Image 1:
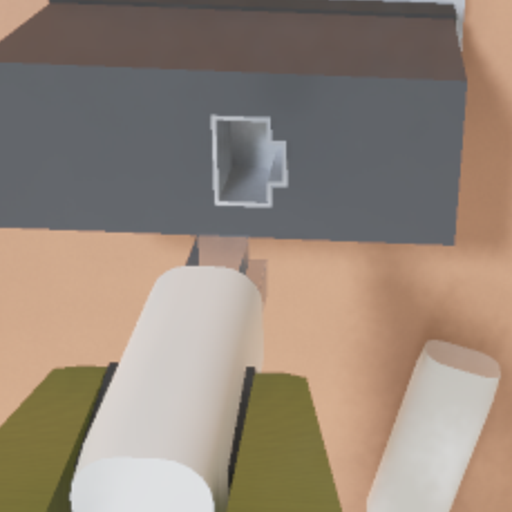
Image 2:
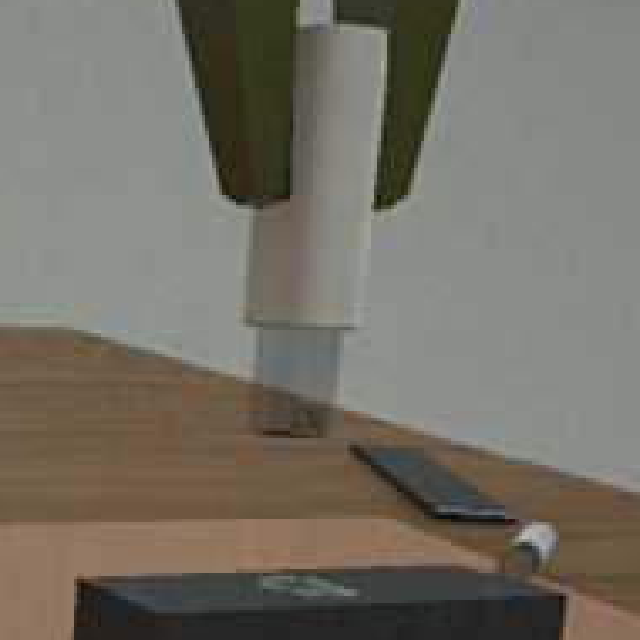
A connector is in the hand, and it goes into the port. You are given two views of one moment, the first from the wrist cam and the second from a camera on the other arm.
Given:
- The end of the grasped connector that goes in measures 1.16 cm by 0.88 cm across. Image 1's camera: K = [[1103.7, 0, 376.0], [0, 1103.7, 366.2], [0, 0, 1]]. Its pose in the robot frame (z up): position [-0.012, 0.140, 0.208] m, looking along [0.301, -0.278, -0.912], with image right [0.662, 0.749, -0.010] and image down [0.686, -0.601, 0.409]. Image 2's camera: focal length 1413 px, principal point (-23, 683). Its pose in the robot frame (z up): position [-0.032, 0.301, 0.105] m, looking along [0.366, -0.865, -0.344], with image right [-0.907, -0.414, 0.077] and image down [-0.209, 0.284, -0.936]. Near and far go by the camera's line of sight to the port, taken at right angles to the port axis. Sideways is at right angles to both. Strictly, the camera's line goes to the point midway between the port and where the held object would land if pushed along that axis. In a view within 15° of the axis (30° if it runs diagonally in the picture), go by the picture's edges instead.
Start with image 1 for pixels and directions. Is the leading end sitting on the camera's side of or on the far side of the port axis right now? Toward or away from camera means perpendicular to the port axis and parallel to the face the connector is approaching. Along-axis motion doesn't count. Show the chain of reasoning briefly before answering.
Image 1: leading end at (225, 274), port at (242, 162)
Image 2: leading end at (288, 434), port at (306, 585)
Let g be the gap along the axis, d the offset away from image 1's camera, and s the offset to the right in image 1
s ≈ 2.6 mm
In image 1 it looks 14.4 mm out along the axis: 0.35 g + 0.94 d - 0.02 s = 14.4
In image 2 it looks 21.8 mm out along the axis: 0.98 g + 0.17 d - 0.05 s = 21.8
Solving: g = 21.1 mm, d = 7.5 mm
Answer: far side
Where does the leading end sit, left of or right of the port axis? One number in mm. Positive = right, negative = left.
2.6
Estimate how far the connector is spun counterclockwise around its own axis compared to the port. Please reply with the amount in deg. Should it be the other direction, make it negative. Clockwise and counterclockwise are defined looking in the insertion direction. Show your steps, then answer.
Across its leading end, its midline runs from (191, 273) to (258, 275)
Matched to the port, that would run from (191, 273) to (258, 275)
So it's rolled about 0°
Answer: 0
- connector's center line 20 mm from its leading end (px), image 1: (202, 347)
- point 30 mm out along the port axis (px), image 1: (212, 245)
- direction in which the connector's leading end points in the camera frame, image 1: [0.01, -0.49, 0.87]
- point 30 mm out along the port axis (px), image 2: (328, 374)
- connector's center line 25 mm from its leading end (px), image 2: (306, 256)
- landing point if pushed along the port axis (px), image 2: (275, 575)
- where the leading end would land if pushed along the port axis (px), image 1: (244, 214)
